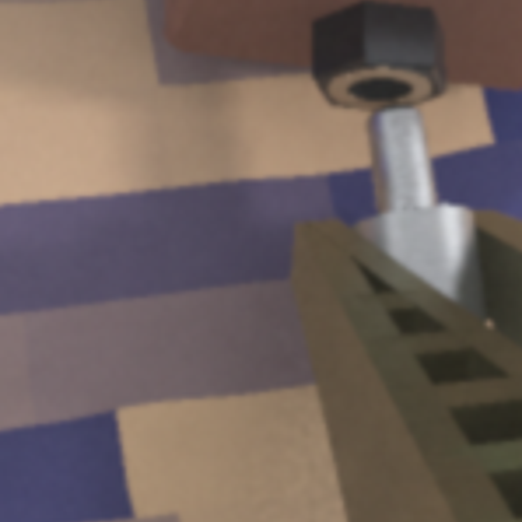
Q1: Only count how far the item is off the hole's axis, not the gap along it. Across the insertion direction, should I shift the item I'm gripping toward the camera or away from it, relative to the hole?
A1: I should shift it toward the camera.
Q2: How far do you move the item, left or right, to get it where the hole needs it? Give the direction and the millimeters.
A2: 1.2 mm left
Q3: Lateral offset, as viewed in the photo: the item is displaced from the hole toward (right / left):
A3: Right
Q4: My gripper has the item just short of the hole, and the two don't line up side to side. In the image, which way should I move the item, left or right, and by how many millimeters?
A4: Left, 1.2 mm
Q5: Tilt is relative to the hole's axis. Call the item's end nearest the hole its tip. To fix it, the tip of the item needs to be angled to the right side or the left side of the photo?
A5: It needs to be angled to the right side.
